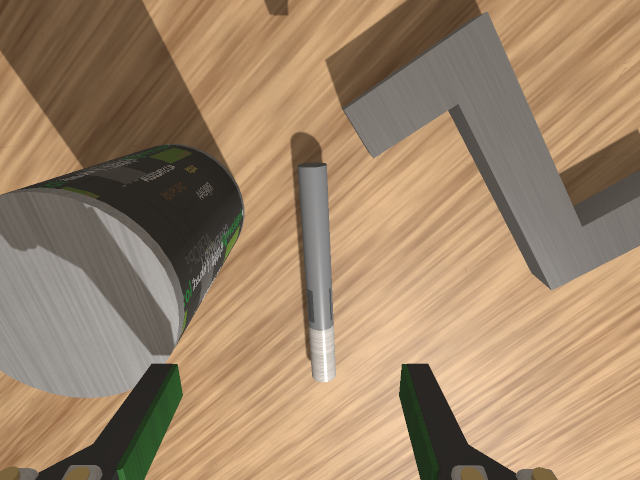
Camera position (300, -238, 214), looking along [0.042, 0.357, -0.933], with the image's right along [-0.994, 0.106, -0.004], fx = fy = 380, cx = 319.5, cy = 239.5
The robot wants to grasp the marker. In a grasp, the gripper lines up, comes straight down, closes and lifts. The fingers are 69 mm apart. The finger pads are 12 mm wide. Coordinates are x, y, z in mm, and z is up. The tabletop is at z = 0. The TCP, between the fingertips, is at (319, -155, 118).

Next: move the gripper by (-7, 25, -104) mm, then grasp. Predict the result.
It slips out of the fingers as they lift.

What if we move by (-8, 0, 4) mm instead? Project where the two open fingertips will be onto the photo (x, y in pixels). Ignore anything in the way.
(201, 385) and (428, 385)

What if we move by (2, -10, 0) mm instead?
(168, 354) and (393, 354)

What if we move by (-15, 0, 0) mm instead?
(226, 375) and (447, 375)

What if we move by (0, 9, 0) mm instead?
(187, 402) and (401, 402)

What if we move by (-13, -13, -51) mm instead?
(244, 268) and (406, 268)

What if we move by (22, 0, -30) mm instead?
(152, 330) and (329, 330)

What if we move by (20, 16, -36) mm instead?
(172, 352) and (336, 352)
